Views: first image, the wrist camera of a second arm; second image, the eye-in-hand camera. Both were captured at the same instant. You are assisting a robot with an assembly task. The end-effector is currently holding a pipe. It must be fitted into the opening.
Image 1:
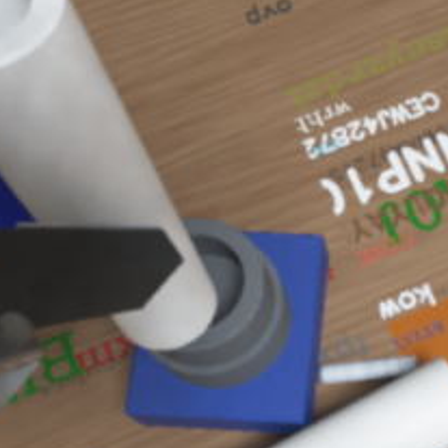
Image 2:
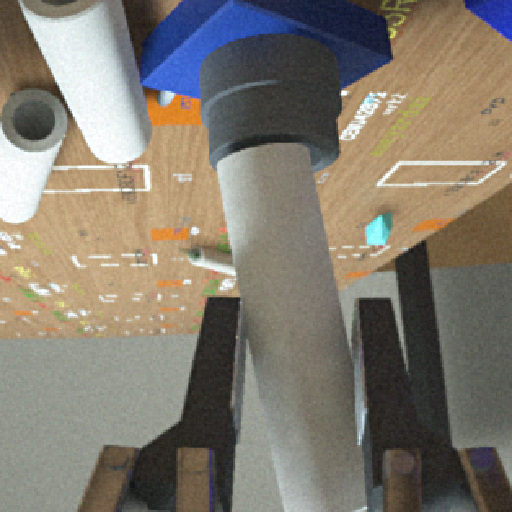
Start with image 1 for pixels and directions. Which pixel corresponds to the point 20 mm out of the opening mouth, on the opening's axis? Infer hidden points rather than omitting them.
(165, 246)
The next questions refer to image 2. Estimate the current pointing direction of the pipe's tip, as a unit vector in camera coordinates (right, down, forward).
[-0.20, -0.96, 0.21]
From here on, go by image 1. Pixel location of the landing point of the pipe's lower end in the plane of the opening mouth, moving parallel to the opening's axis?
(170, 309)
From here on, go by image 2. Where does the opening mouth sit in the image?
(275, 159)
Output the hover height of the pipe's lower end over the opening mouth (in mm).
2.7 mm
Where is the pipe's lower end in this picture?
(263, 159)
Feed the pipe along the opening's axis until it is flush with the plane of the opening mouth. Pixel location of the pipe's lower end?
(262, 149)
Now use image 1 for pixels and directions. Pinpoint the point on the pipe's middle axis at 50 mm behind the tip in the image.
(81, 170)
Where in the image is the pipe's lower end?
(166, 305)
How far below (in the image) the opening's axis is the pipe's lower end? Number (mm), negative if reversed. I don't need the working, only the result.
6.9
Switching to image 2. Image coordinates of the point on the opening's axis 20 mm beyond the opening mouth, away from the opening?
(281, 234)
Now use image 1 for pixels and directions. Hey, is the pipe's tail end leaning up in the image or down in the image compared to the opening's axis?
up
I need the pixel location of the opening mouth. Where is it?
(192, 282)
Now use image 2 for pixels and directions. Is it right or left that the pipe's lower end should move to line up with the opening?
right
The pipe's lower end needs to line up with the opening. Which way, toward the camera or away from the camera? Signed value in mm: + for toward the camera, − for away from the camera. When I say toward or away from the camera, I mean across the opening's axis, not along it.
-7.8
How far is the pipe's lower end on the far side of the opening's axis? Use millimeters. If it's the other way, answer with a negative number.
-7.8
